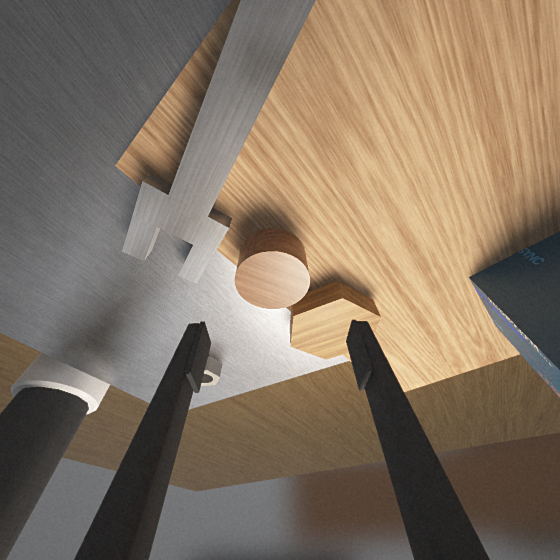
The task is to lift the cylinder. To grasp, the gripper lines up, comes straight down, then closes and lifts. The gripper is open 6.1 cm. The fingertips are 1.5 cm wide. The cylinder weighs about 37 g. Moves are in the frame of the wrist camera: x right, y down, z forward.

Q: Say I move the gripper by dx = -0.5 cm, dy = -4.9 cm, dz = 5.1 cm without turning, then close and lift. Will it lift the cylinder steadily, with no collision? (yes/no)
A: no
